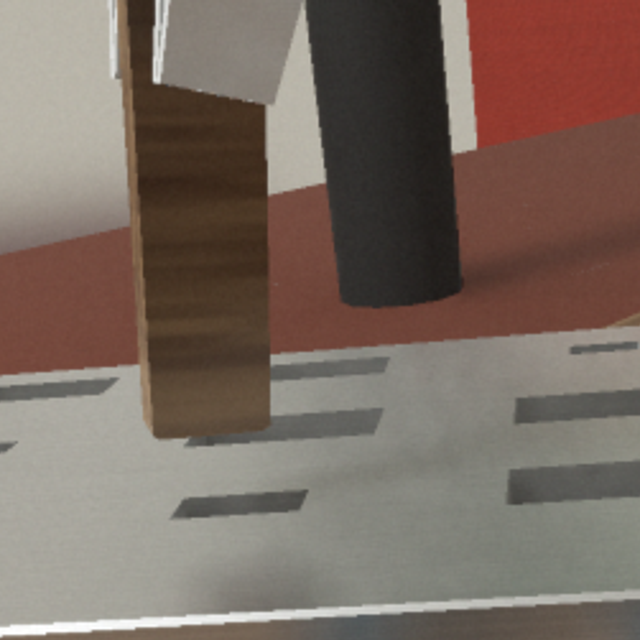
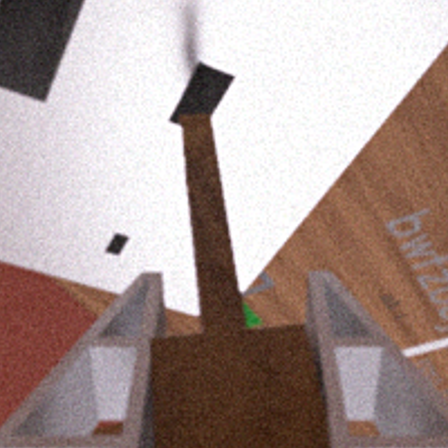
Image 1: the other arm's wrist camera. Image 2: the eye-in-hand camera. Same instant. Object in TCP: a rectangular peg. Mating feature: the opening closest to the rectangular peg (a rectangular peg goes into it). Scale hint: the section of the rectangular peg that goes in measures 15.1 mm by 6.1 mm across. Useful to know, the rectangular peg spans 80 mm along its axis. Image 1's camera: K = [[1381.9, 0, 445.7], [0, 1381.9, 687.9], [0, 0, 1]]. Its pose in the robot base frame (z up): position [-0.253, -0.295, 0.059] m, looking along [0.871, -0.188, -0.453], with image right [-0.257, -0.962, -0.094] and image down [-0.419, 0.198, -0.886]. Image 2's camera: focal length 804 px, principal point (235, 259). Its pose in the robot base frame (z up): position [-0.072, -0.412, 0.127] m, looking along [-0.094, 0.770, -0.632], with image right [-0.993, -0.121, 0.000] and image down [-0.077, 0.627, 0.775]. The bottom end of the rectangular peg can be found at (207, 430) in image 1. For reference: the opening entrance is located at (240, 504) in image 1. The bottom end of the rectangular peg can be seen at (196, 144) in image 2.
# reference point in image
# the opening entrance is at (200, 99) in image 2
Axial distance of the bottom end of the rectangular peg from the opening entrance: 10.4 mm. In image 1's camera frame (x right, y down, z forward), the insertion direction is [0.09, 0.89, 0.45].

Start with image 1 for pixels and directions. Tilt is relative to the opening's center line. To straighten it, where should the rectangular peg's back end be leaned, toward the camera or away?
It should be leaned away from the camera.
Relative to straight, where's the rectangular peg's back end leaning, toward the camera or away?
It's leaning toward the camera.
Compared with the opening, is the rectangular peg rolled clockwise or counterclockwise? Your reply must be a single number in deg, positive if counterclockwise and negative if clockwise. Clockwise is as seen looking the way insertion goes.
26.0
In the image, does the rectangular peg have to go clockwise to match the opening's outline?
Yes.
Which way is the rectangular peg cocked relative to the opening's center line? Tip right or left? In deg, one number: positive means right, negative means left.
-7.4
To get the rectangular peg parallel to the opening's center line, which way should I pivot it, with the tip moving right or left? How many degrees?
7.4° right
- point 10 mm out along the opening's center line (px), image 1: (227, 430)
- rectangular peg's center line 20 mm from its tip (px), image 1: (201, 271)
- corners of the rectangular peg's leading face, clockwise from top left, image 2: (184, 116), (206, 115), (208, 170), (187, 171)
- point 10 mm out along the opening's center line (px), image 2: (199, 133)
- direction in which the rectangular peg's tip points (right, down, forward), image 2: [-0.11, -0.70, 0.71]
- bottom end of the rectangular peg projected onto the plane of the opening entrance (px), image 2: (198, 109)
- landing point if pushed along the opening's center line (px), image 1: (221, 507)
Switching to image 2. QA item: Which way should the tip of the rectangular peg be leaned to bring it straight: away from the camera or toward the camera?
The tip should be leaned 6.7° toward the camera.
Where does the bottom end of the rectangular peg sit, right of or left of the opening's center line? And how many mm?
0.4 mm left
